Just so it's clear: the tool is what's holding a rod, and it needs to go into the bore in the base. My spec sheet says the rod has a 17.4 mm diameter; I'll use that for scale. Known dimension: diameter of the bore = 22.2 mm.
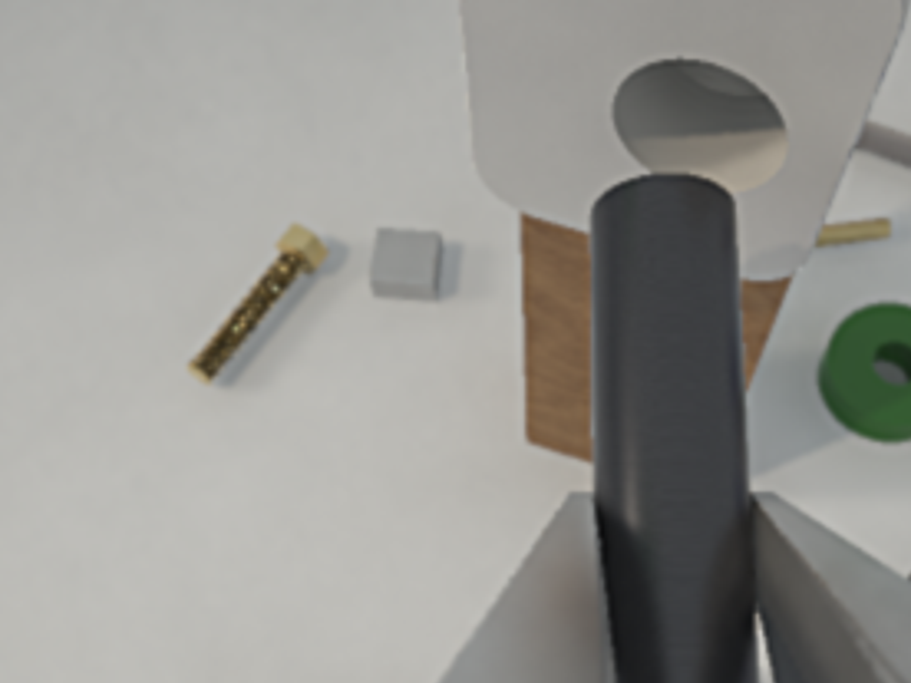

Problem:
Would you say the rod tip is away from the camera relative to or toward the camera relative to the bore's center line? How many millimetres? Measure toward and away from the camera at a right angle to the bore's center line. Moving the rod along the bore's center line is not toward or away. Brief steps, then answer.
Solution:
Leading end at (662, 215), bore at (698, 130)
Gap along the axis ≈ 12.8 mm
Pushed straight in, it lands at (693, 133)
Its miss has a component of 3.8 px away from the camera
Scale that way ≈ 5.69 px/mm
Offset = 3.8 / 5.69 = 0.7 mm
Final answer: away, 0.7 mm
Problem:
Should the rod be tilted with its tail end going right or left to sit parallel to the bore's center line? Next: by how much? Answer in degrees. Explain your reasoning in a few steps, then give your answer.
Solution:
Leading end at (662, 215)
50 mm back along its center line: (675, 630)
If it were straight, that would be at (521, 596)
The difference has a component of 157.2 px right
At about 9.5 px/mm, that's 157.2 / 9.5 = 16.5 mm
Its tail end leans asin(16.5 / 50) = 19° that way, so its leading end points left
Final answer: left, 19°
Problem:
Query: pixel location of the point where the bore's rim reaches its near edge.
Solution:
(722, 66)
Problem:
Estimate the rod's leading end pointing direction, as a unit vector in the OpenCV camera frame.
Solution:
[0.00, -0.96, 0.27]
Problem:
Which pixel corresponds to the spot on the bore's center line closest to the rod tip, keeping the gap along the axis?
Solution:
(668, 213)
